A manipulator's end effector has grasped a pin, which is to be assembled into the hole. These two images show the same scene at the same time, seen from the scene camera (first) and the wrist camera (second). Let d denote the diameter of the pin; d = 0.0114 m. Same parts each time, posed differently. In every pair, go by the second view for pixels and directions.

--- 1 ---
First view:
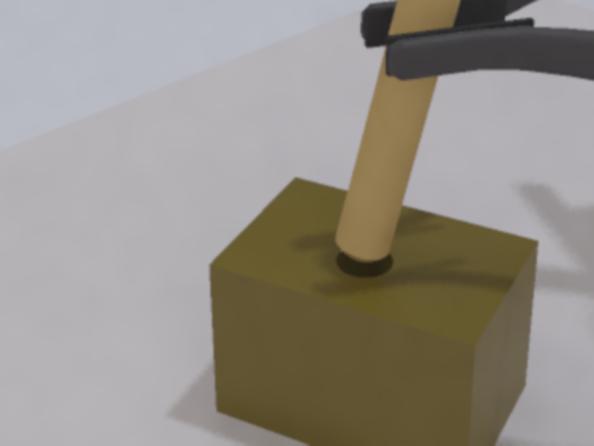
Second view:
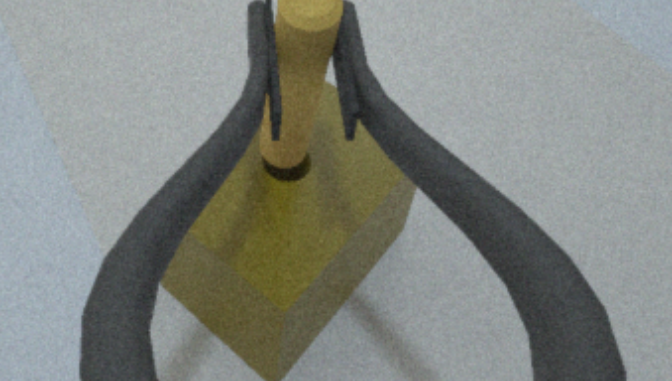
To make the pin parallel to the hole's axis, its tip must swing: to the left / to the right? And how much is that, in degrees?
Right, 2°
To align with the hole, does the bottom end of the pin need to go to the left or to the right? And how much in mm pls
Right, 1.3 mm
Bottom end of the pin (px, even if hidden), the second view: x=282, y=148

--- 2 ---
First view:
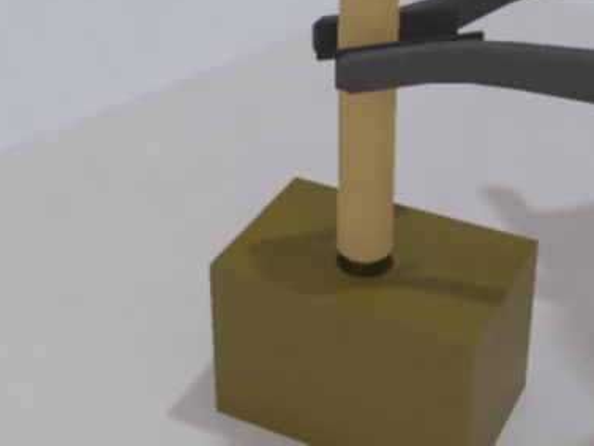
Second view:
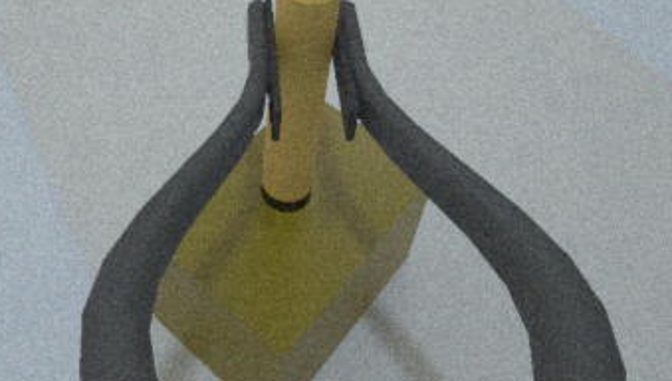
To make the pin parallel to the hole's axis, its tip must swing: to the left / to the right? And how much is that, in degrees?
0°
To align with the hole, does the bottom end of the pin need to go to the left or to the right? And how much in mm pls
0.0 mm
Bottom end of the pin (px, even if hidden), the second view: x=286, y=184

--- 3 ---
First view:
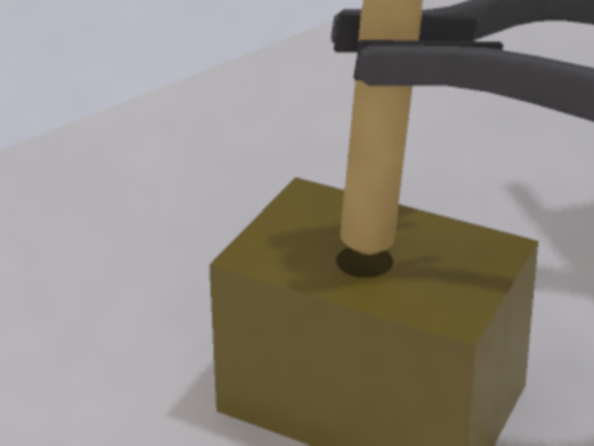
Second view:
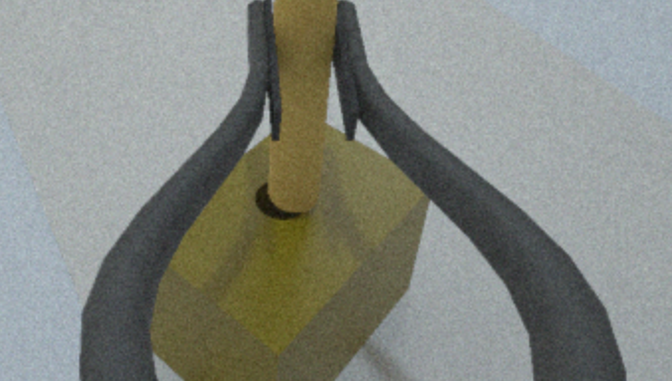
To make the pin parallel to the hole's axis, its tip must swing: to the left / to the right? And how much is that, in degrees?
Left, 1°
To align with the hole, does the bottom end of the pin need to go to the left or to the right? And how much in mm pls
Left, 2.8 mm
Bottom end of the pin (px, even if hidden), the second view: x=293, y=196

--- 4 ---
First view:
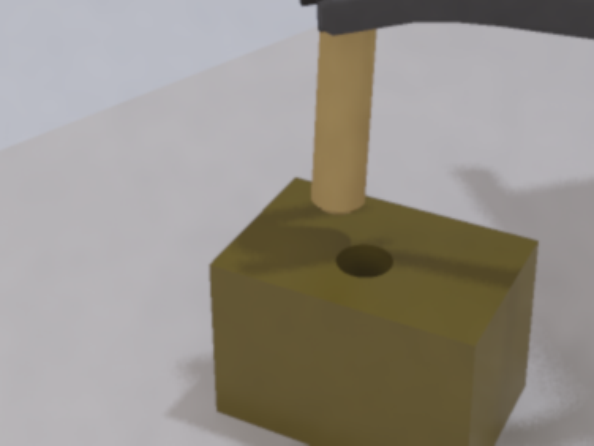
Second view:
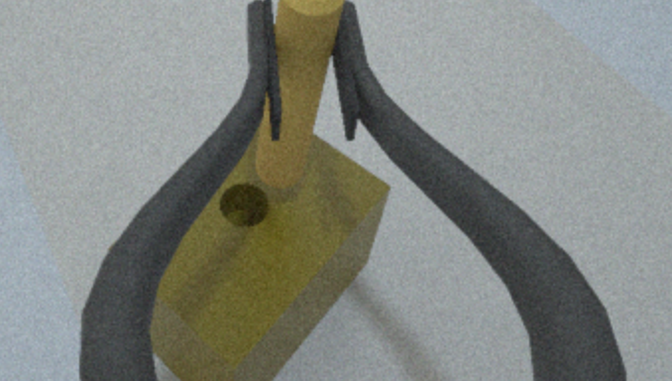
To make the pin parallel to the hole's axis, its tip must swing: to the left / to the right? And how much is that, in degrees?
Right, 2°
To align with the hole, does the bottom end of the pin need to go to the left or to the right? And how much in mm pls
Left, 7.5 mm
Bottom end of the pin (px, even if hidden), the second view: x=279, y=170

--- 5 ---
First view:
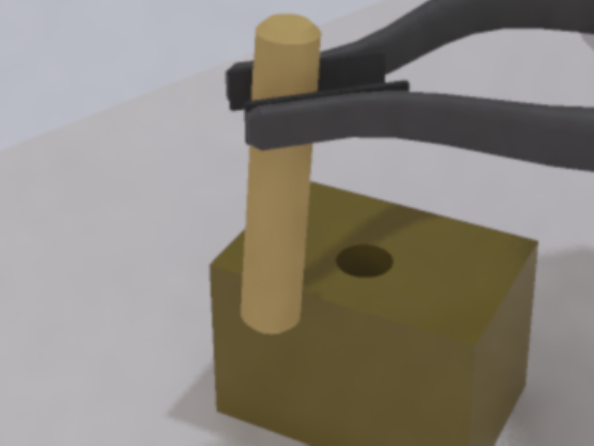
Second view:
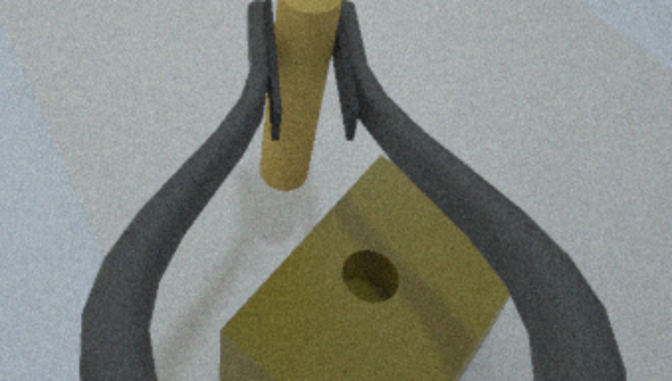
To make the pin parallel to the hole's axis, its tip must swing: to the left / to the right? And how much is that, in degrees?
Right, 2°
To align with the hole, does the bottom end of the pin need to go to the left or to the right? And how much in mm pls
Right, 22.8 mm
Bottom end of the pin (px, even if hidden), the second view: x=283, y=173
